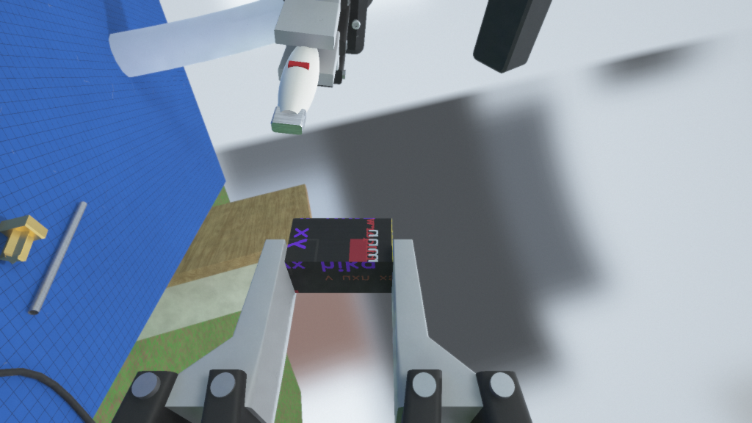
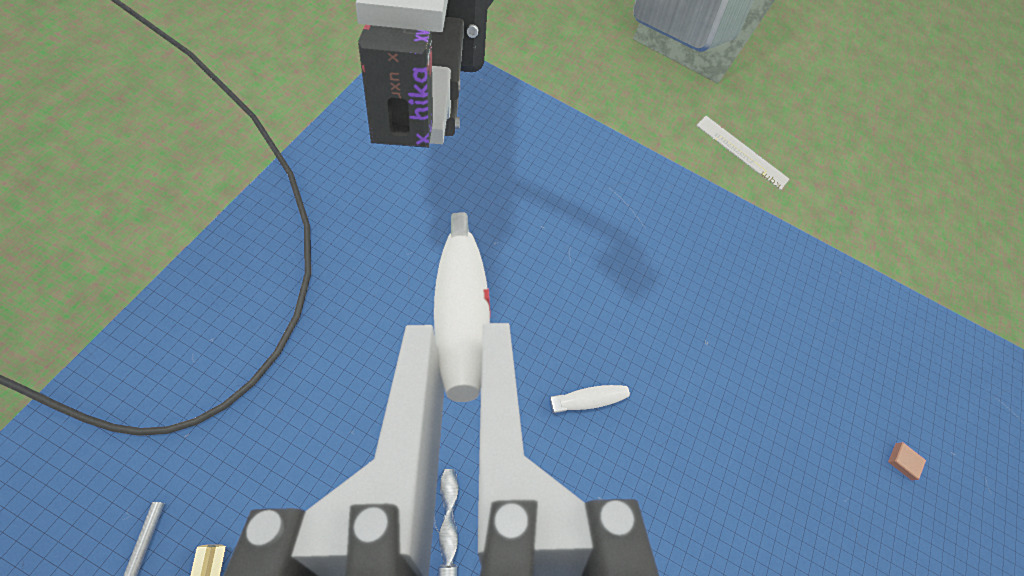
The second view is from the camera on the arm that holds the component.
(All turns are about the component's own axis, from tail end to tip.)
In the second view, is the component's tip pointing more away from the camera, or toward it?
away
